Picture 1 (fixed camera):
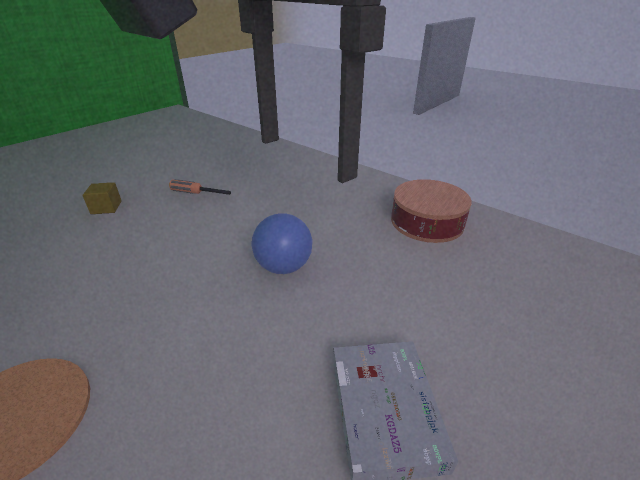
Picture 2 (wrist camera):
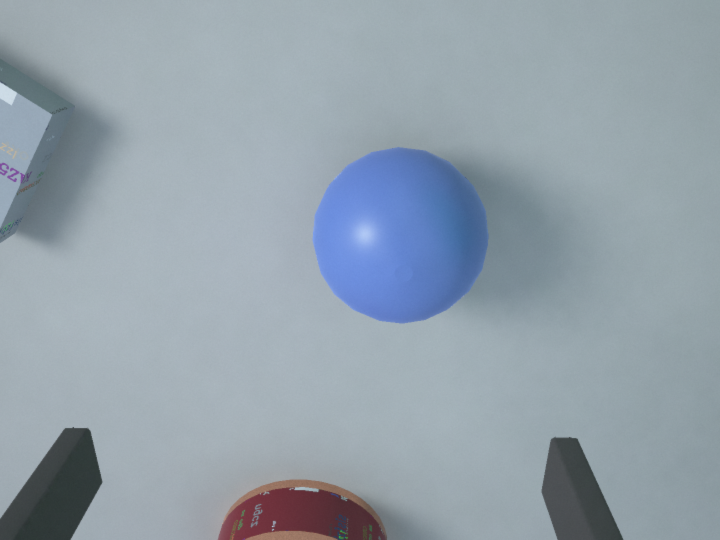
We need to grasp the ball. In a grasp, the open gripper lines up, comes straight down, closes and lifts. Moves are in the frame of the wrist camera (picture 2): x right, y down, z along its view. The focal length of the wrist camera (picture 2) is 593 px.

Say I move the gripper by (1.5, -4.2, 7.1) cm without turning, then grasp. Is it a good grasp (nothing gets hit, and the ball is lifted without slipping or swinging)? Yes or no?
Yes

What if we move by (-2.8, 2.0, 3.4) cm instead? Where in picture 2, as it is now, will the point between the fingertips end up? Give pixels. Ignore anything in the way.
(224, 491)

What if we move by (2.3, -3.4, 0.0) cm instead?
(427, 296)

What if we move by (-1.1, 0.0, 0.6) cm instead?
(271, 448)

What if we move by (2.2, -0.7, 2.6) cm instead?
(413, 398)

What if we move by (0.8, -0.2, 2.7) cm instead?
(359, 416)

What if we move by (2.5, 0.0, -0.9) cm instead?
(444, 471)
